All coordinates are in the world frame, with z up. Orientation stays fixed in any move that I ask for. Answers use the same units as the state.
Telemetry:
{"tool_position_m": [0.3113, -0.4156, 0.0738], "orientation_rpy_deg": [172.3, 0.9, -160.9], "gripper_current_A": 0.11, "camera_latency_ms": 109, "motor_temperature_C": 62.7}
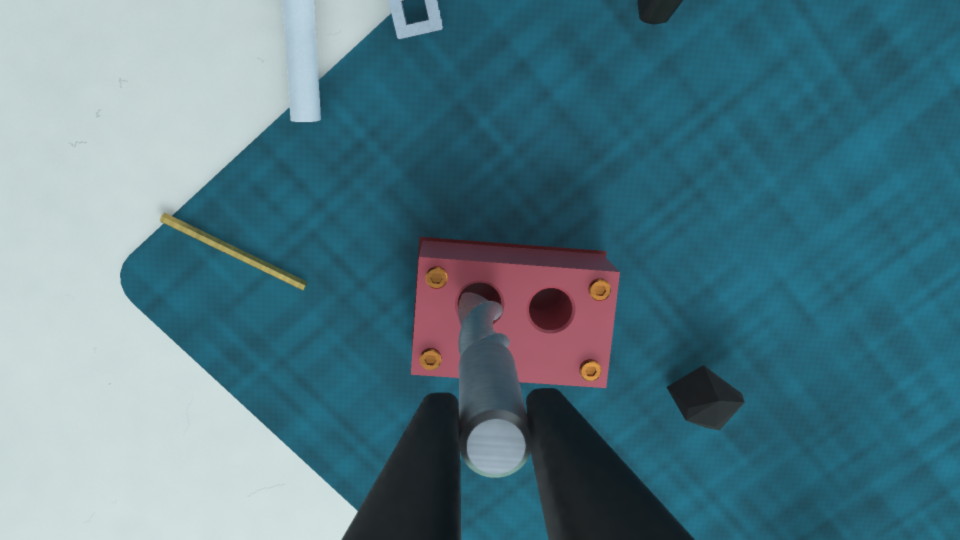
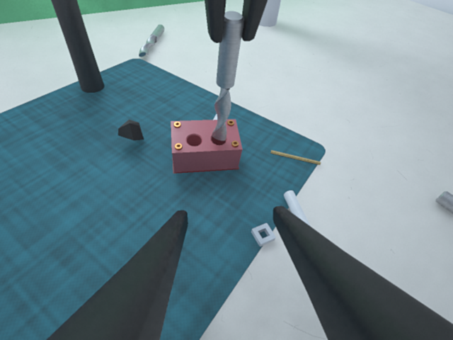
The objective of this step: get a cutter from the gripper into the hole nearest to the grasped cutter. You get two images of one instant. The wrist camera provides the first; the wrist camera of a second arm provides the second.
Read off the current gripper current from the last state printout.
0.11 A

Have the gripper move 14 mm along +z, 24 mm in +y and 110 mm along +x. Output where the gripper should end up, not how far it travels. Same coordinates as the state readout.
[0.4213, -0.3916, 0.0878]
